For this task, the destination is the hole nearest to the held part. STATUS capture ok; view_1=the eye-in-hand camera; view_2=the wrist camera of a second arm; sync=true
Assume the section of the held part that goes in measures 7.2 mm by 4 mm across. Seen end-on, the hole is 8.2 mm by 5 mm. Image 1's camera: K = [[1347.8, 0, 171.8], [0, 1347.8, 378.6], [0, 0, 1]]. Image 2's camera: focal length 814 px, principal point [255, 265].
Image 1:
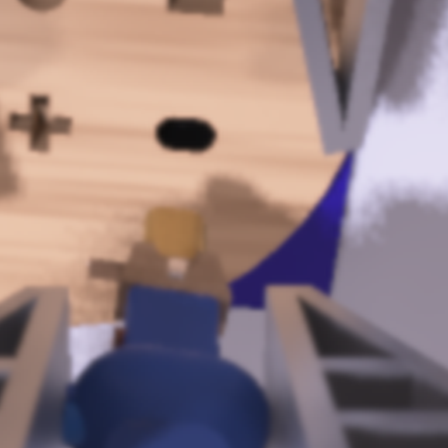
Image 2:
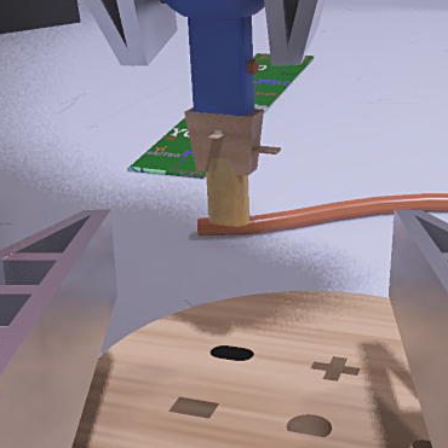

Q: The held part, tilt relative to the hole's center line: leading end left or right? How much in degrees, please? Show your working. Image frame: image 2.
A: Leading end at [229, 221]
30 mm back along its center line: [220, 37]
If it were straight, that would be at [225, 36]
The difference has a component of 4.9 px left
At about 6.59 px/mm, that's 4.9 / 6.59 = 0.7 mm
Its back end leans asin(0.7 / 30) = 1° that way, so its leading end points right
=> 1° right

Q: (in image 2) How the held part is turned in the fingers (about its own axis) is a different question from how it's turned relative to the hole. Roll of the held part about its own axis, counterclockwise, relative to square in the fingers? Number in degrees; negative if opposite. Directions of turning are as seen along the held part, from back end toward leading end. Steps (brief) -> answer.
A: Across its leading end, its midline runs from [210, 218] to [248, 223]
Square in the fingers, that would run from [209, 220] to [249, 222]
So it's rolled about 9° clockwise
=> -9

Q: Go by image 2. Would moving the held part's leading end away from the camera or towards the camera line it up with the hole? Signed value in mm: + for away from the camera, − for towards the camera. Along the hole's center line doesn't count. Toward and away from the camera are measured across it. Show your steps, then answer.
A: Image 2: leading end at [229, 221], hole at [231, 353]
Image 1: leading end at [174, 222], hole at [185, 134]
Let g be the gap along the axis, d the offset away from image 2's camera, and s the offset to the right in image 2
s ≈ 0.0 mm
In image 2 it looks 21.9 mm out along the axis: 0.87 g + 0.49 d = 21.9
In image 1 it looks 10.0 mm out along the axis: 0.44 g + 0.85 d + 0.29 s = 10.0
Solving: g = 26.2 mm, d = -1.8 mm
=> 1.8
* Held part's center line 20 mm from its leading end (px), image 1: [171, 315]
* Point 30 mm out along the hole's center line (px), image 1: [178, 254]
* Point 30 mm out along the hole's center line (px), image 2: [228, 195]
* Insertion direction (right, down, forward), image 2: [0.01, 0.92, 0.39]
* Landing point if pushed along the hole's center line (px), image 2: [232, 358]
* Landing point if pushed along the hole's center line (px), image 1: [181, 122]
